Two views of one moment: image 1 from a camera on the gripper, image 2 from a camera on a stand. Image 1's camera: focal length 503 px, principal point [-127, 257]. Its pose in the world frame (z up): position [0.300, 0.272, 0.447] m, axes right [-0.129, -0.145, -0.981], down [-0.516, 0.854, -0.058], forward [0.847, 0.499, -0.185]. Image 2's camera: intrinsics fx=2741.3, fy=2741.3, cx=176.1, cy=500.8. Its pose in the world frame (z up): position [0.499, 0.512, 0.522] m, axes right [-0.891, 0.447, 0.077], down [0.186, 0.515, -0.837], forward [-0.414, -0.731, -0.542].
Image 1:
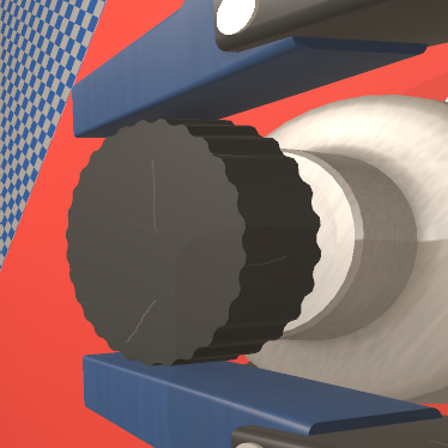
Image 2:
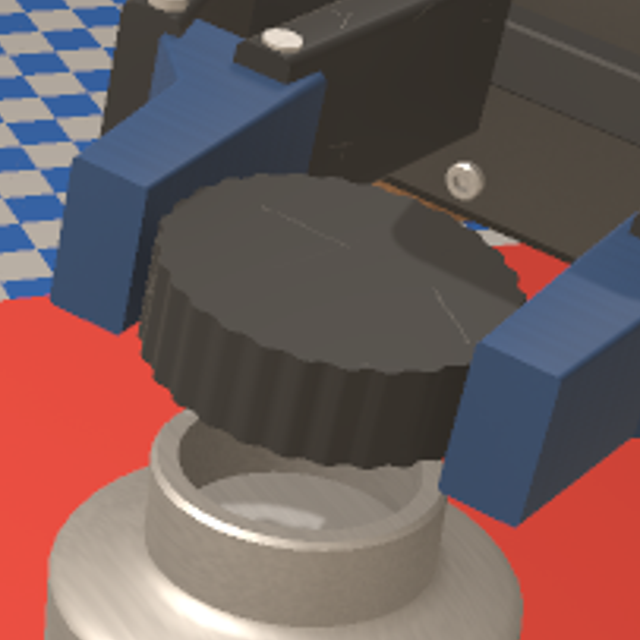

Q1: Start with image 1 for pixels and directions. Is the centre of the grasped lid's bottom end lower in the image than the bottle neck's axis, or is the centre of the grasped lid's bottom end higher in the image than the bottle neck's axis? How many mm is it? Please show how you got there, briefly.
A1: Leading end at [195, 241], bottle neck at [253, 243]
Gap along the axis ≈ 12.1 mm
Pushed straight on, it lands at [257, 245]
Its miss has a component of 1.9 px toward the bottom of the picture
Scale that way ≈ 5.95 px/mm
Offset = 1.9 / 5.95 = 0.3 mm
Answer: lower, 0.3 mm
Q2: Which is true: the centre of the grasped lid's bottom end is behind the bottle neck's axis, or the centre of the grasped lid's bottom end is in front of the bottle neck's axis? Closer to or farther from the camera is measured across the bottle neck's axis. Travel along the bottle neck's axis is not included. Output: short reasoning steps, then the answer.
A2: Image 1: leading end at [195, 241], bottle neck at [253, 243]
Image 2: leading end at [320, 361], bottle neck at [300, 461]
Let g be the gap along the axis, d the offset away from image 1's camera, and s the offset downward in image 1
s ≈ 0.3 mm
In image 1 it looks 7.5 mm out along the axis: 0.68 g + 0.74 d = 7.5
In image 2 it looks 10.6 mm out along the axis: 0.85 g - 0.45 d - 0.28 s = 10.6
Solving: g = 12.1 mm, d = -1.0 mm
Answer: in front
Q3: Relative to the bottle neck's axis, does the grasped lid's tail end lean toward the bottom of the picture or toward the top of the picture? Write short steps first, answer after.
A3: Leading end at [195, 241]
10 mm back along its center line: [142, 243]
If it were straight, that would be at [142, 237]
The difference has a component of 6.1 px toward the bottom of the picture
At about 6.28 px/mm, that's 6.1 / 6.28 = 1.0 mm
Its tail end leans asin(1.0 / 10) = 6° that way, so its leading end points toward the top of the picture
Answer: down
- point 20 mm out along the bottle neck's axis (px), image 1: [149, 235]
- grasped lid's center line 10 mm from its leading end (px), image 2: [339, 279]
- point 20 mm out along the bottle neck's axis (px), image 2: [320, 296]
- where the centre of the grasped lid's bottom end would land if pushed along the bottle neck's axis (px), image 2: [308, 459]
